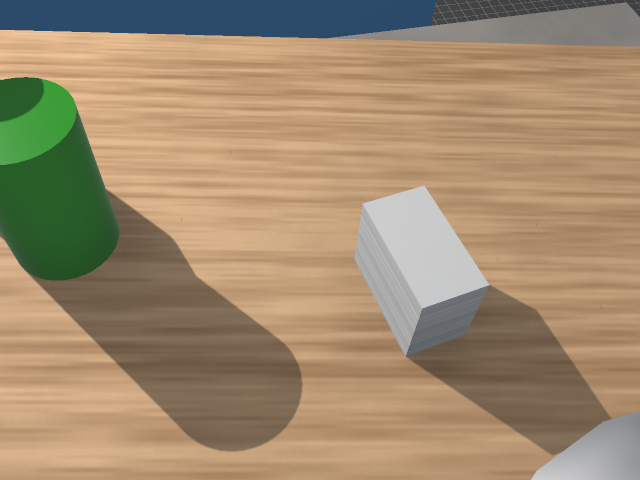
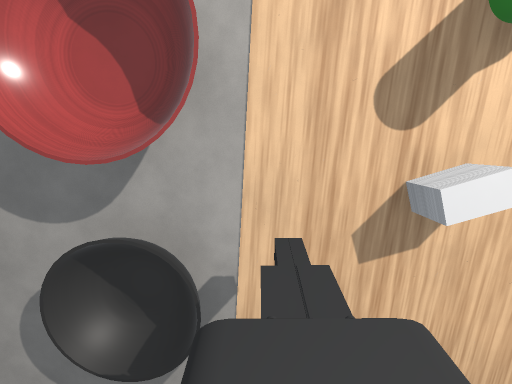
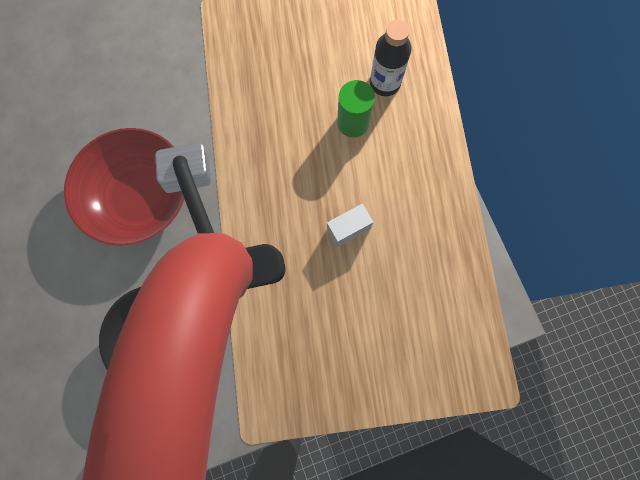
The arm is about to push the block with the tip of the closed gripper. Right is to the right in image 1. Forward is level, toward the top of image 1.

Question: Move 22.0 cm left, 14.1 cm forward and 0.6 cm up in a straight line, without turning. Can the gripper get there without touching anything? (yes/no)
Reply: no
